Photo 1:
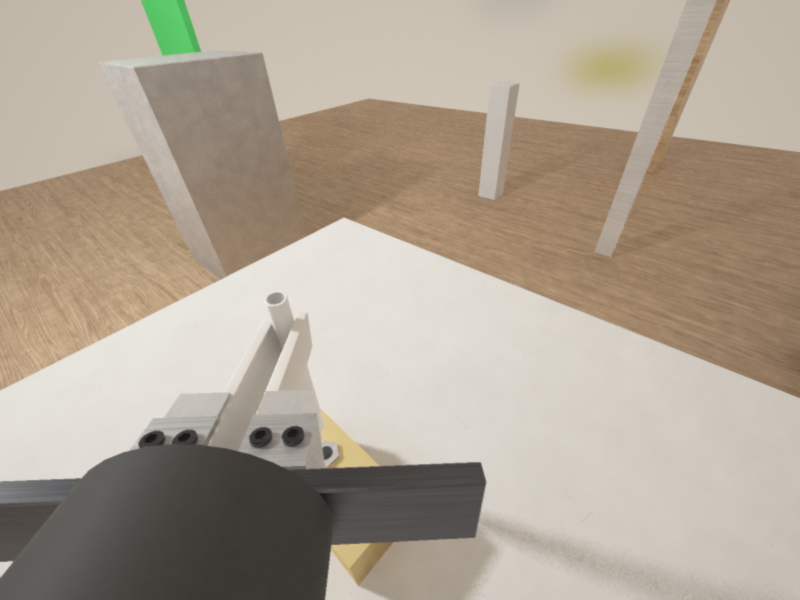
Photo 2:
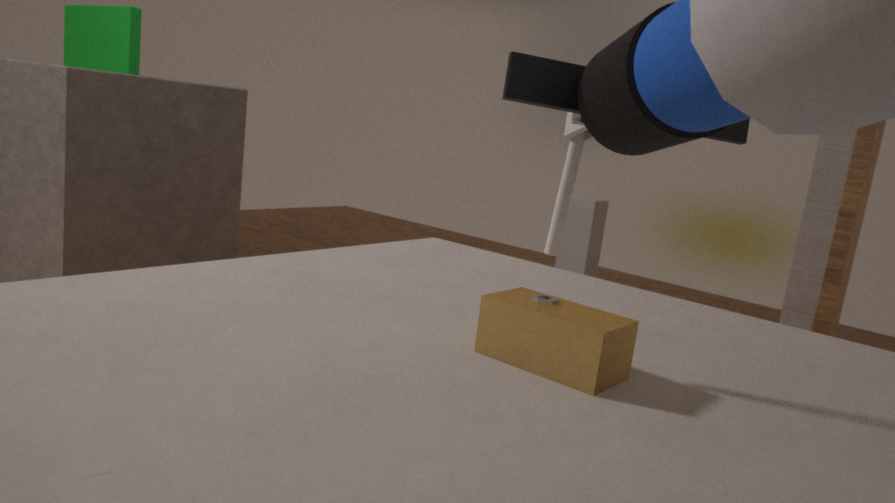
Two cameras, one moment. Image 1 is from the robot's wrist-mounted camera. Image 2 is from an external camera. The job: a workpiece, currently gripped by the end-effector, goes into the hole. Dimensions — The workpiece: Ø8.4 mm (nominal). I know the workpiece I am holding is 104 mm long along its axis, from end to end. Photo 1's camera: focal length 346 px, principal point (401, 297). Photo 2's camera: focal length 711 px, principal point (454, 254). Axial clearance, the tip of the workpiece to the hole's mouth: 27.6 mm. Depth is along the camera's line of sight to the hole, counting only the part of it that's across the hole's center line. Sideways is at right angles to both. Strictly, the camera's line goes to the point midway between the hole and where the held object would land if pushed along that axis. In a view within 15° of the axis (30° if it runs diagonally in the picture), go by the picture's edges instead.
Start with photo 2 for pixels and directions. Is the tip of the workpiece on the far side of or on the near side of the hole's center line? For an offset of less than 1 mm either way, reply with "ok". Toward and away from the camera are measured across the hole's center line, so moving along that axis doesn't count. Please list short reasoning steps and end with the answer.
Photo 2: tip at (550, 253), hole at (545, 297)
Photo 1: tip at (317, 425), hole at (325, 452)
Let g be the gap along the axis, d the offset away from photo 2's camera, and s the offset to the right in photo 2
s ≈ -0.9 mm
In photo 2 it looks 27.4 mm out along the axis: 0.97 g + 0.23 d = 27.4
In photo 1 it looks 0.9 mm across the axis (right is positive): 0.66 d + 0.75 s = 0.9
Solving: g = 27.7 mm, d = 2.4 mm
Final answer: far side
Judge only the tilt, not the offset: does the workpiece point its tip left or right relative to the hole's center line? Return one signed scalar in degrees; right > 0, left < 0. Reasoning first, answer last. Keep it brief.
Tip at (550, 253)
50 mm back along its center line: (569, 175)
If it were straight, that would be at (563, 174)
The difference has a component of 6.5 px right
At about 1.66 px/mm, that's 6.5 / 1.66 = 3.9 mm
Its rear end leans asin(3.9 / 50) = 4° that way, so its tip points left
Final answer: -4
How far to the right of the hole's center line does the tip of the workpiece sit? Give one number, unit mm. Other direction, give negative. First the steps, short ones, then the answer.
Tip at (550, 253), hole at (545, 297)
Gap along the axis ≈ 27.6 mm
Pushed straight in, it lands at (544, 296)
Its miss has a component of 1.4 px left
Scale that way ≈ 1.61 px/mm
Offset = 1.4 / 1.61 = 0.9 mm
Final answer: -0.9
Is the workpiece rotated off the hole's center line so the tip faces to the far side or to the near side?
far side
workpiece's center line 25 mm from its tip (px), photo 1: (310, 404)
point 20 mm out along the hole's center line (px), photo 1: (319, 436)
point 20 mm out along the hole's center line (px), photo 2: (550, 266)
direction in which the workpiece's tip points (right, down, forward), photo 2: [-0.19, 0.95, 0.27]
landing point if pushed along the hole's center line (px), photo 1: (325, 448)
